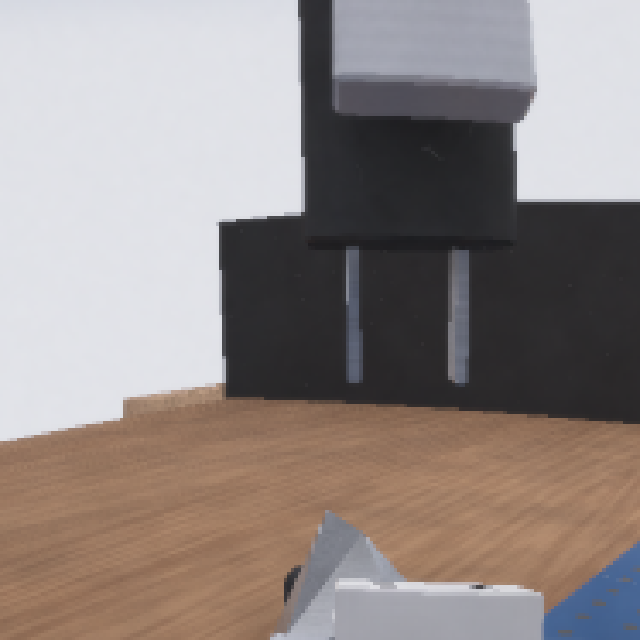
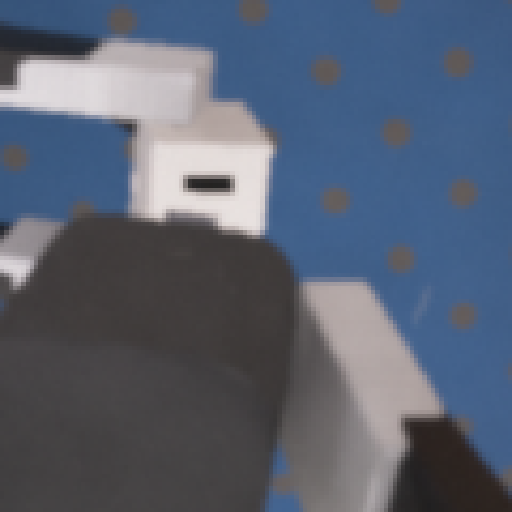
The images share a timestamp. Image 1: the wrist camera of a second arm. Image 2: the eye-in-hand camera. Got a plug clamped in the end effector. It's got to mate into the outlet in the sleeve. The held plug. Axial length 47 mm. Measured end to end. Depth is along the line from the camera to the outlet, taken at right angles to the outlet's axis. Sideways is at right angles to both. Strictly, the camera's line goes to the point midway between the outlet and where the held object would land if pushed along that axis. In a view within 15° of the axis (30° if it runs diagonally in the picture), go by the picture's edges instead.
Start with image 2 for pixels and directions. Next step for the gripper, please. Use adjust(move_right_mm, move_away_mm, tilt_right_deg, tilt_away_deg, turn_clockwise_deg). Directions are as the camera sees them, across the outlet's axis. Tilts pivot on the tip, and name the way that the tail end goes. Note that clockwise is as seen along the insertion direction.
adjust(4.0, 6.8, 14, 8, 0)

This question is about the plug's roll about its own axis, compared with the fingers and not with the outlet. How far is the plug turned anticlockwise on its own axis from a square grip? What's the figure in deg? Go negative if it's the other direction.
-0.2

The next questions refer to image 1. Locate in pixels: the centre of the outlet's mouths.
(433, 586)

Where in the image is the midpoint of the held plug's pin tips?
(405, 381)

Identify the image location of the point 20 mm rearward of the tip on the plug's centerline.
(405, 217)

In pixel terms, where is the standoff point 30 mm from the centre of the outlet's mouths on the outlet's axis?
(437, 353)

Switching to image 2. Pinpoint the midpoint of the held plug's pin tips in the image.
(188, 265)

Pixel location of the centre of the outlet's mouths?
(205, 225)

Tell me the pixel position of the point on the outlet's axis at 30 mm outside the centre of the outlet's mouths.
(241, 318)

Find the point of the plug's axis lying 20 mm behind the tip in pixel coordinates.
(161, 334)

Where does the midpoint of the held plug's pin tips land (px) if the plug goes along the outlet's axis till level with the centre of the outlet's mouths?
(165, 194)

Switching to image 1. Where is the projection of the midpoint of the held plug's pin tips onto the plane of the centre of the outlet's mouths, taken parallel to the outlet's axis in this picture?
(401, 587)

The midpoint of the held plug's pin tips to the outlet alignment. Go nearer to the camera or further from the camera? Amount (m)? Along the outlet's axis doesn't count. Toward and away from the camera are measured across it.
0.007 m further

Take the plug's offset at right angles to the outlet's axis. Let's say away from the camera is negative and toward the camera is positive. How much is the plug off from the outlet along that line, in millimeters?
+7 mm
